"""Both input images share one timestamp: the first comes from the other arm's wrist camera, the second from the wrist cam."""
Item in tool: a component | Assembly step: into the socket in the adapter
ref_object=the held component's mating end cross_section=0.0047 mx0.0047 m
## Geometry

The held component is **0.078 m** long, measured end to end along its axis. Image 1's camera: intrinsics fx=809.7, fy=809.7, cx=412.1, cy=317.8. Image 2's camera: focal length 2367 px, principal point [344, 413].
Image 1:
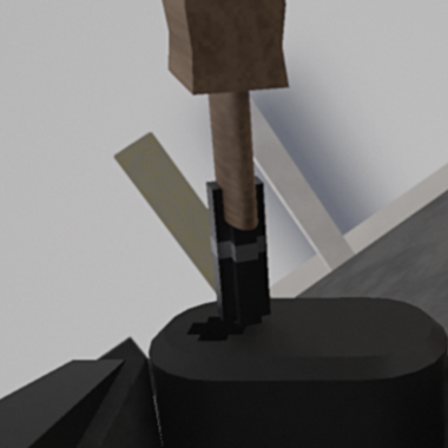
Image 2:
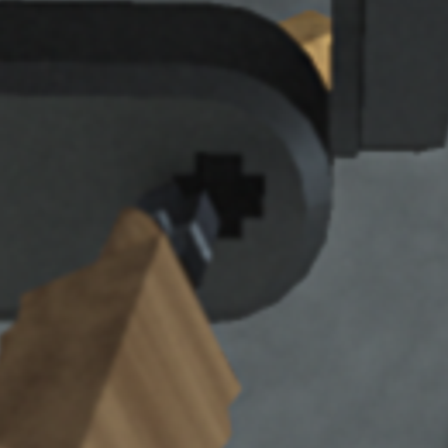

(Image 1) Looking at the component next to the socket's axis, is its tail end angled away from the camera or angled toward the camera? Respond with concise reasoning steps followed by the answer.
If it were straight, the component would be seen about 65° from end-on
It's seen about 61° from end-on
Its tail end leans 65 - 61 = 4° toward the camera, so its tip points away from the camera
=> Toward
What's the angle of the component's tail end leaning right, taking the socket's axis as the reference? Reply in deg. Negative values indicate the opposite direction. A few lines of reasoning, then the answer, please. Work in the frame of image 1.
Tip at [244, 314]
20 mm back along its center line: [229, 112]
If it were straight, that would be at [224, 107]
The difference has a component of 3.9 px right
At about 11.77 px/mm, that's 3.9 / 11.77 = 0.3 mm
Its tail end leans asin(0.3 / 20) = 1° that way, so its tip points left
=> +1
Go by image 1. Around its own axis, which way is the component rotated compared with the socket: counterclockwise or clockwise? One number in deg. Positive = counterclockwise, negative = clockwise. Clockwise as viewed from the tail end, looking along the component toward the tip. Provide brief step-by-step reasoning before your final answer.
Across its tip, its midline runs from [220, 319] to [267, 310]
Matched to the socket, that would run from [220, 314] to [268, 315]
So it's rolled about 26° counterclockwise
=> +26
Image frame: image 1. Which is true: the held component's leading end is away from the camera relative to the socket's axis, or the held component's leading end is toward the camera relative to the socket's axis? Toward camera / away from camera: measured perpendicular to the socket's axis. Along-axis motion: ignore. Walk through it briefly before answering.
Image 1: tip at [244, 314], socket at [217, 328]
Image 2: tip at [176, 221], socket at [218, 196]
Let g be the gap along the axis, d the offset away from image 1's camera, and s the offset to the right in image 1
s ≈ 2.7 mm
In image 1 it looks 1.1 mm out along the axis: 0.9 g + 0.43 d - 0.01 s = 1.1
In image 2 it looks 1.8 mm out along the axis: 0.33 g + 0.88 d + 0.33 s = 1.8
Solving: g = 0.9 mm, d = 0.7 mm
=> Away
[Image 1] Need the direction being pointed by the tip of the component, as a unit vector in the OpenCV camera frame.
[-0.04, 0.87, 0.49]
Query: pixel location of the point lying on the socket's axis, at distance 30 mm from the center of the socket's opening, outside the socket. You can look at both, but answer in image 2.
[189, 403]
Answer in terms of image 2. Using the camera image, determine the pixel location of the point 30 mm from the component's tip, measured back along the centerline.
[114, 390]
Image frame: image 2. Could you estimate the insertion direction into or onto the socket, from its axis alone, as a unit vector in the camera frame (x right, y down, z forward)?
[0.00, -0.41, 0.91]
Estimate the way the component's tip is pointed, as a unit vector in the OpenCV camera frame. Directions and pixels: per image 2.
[0.03, -0.34, 0.94]
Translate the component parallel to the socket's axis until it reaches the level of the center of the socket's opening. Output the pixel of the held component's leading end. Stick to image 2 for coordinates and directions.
[177, 216]
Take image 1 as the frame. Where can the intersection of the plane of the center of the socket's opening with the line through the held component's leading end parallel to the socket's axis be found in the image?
[245, 322]
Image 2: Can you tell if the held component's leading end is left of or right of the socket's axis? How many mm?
Left, 2.2 mm
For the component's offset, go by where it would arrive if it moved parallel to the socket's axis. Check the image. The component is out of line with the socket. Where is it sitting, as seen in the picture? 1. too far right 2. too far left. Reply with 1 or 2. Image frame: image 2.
2
